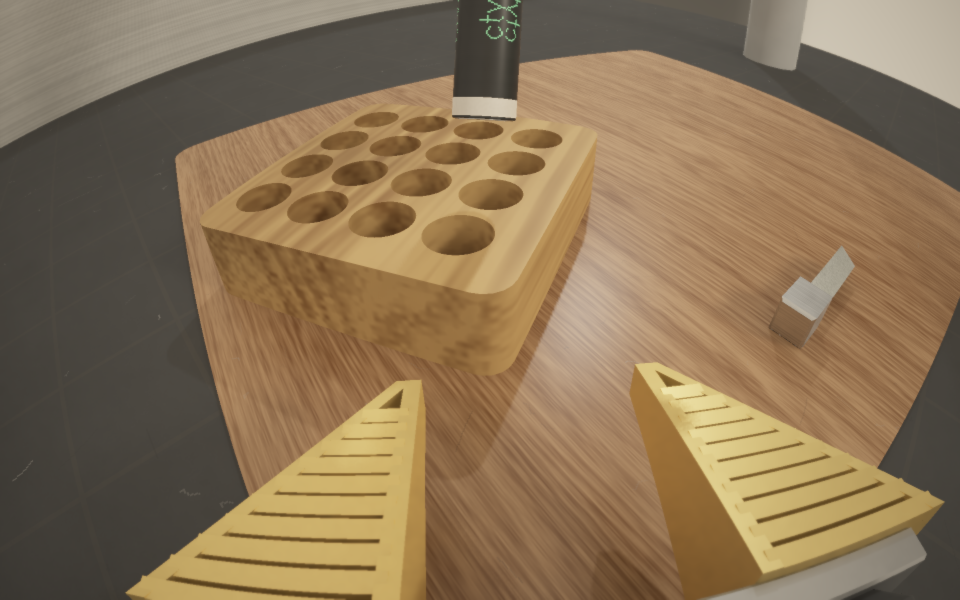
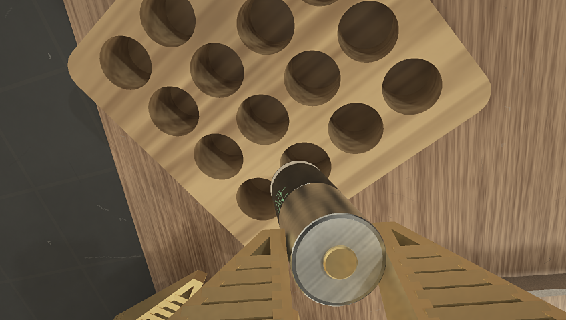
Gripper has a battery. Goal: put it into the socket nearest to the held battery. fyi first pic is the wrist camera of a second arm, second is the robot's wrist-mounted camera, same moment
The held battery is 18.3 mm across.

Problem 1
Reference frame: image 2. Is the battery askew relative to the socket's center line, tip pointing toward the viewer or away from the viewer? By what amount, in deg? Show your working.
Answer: Tip at (298, 187)
50 mm back along its center line: (325, 235)
If it were straight, that would be at (274, 292)
The difference has a component of 57.2 px toward the viewer
At about 3.55 px/mm, that's 57.2 / 3.55 = 16.1 mm
Its back end leans asin(16.1 / 50) = 19° that way, so its tip points away from the viewer
Answer: 19° away

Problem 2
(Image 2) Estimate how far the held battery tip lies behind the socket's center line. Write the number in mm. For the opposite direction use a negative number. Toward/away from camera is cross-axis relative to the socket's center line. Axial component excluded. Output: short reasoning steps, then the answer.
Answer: Image 2: tip at (298, 187), socket at (305, 166)
Image 1: tip at (483, 119), socket at (490, 193)
Let g be the gap along the axis, d the offset away from image 2's camera, and s the offset to the right in image 2
s ≈ -0.9 mm
In image 2 it looks 7.4 mm out along the axis: 0.45 g + 0.89 d + 0.01 s = 7.4
In image 1 it looks 21.4 mm out along the axis: 0.88 g - 0.46 d + 0.13 s = 21.4
Solving: g = 22.8 mm, d = -3.2 mm
Answer: -3.2

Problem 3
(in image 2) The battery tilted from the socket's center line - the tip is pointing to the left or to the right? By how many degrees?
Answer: 9° left
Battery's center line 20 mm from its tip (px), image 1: (487, 51)
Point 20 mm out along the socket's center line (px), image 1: (490, 132)
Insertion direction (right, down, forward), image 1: [0.02, 0.76, 0.65]
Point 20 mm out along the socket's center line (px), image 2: (299, 192)
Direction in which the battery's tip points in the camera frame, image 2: [-0.09, -0.15, 0.99]
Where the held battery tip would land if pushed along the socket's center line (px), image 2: (304, 158)
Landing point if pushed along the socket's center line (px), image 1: (485, 189)
